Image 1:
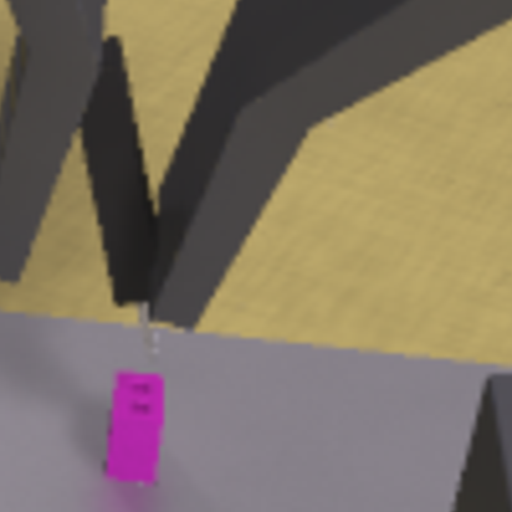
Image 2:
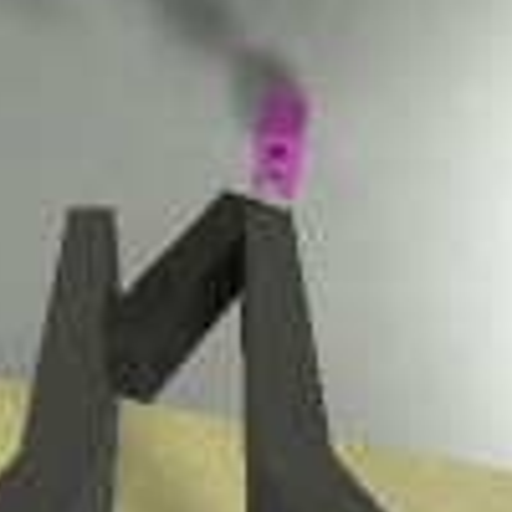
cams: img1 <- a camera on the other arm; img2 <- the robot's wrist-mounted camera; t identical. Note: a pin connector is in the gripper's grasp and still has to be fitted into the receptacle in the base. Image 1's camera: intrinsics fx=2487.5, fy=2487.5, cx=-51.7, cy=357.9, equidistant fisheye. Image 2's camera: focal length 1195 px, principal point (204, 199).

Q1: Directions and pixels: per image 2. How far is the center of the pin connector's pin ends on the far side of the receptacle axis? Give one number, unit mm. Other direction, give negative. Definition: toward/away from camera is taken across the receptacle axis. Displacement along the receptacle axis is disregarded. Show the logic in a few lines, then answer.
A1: Image 2: tip at (274, 195), receptacle at (274, 166)
Image 1: tip at (153, 351), receptacle at (139, 396)
Let g be the gap along the axis, d the offset away from image 2's camera, and s the offset to the right in image 2
s ≈ 0.7 mm
In image 2 it looks 2.9 mm out along the axis: 0.59 g + 0.8 d = 2.9
In image 1 it looks 4.2 mm out along the axis: 0.84 g - 0.54 d - 0.04 s = 4.2
Solving: g = 5.0 mm, d = -0.1 mm
=> -0.1

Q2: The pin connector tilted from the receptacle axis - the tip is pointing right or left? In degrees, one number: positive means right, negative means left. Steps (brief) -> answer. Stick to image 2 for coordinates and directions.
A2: Tip at (274, 195)
20 mm back along its center line: (180, 300)
If it were straight, that would be at (239, 328)
The difference has a component of 65.0 px left
At about 11.17 px/mm, that's 65.0 / 11.17 = 5.8 mm
Its back end leans asin(5.8 / 20) = 17° that way, so its tip points right
=> +17

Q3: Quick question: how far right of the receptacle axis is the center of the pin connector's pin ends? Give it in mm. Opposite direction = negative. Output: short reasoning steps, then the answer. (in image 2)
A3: Tip at (274, 195), receptacle at (274, 166)
Gap along the axis ≈ 5.0 mm
Pushed straight in, it lands at (281, 167)
Its miss has a component of 6.8 px right
Scale that way ≈ 9.49 px/mm
Offset = 6.8 / 9.49 = 0.7 mm
=> +0.7
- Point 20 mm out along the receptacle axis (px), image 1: (164, 209)
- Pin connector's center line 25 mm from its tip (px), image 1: (103, 103)
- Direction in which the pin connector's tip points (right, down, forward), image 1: [0.21, 0.87, 0.44]
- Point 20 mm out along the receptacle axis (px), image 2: (241, 290)
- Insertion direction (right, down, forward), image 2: [0.20, -0.60, 0.78]
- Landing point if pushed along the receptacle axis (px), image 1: (147, 396)
